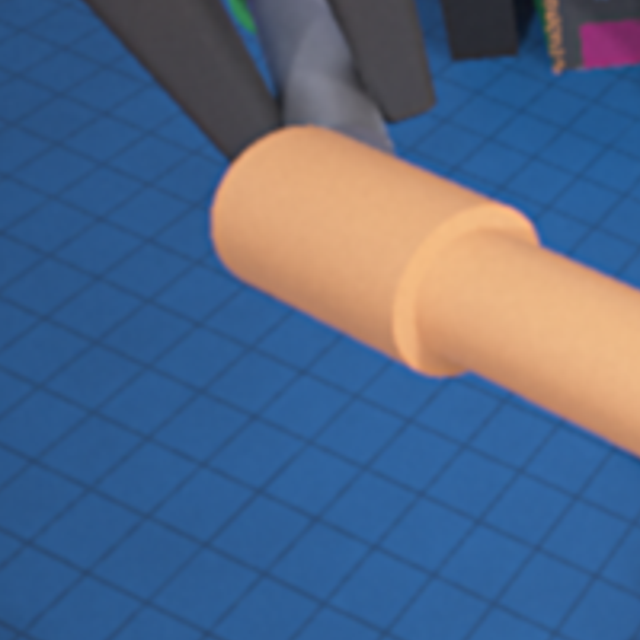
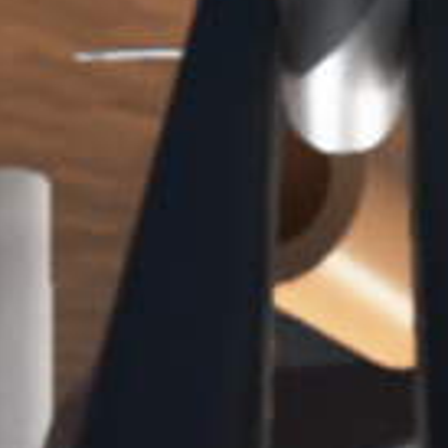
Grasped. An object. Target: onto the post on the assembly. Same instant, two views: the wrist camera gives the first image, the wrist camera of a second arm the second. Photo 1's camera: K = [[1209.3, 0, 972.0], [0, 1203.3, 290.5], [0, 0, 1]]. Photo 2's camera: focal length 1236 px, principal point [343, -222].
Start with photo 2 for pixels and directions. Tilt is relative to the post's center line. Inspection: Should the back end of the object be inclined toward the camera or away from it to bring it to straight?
The back end should be inclined 2.8° away from the camera.

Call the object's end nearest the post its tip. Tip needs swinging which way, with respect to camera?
Toward the camera.

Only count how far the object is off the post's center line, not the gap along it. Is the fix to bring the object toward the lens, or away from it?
Away from the lens, 3.5 mm.

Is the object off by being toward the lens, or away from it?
Toward the lens, 3.5 mm.

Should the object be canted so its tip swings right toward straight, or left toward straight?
Right

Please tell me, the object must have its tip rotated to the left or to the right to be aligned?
To the right.

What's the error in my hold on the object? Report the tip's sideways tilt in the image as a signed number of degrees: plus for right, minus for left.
-30.4°

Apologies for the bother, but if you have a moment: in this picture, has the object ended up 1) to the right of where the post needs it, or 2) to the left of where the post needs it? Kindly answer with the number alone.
2

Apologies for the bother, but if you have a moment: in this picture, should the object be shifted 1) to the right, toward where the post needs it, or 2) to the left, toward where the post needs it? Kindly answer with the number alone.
1
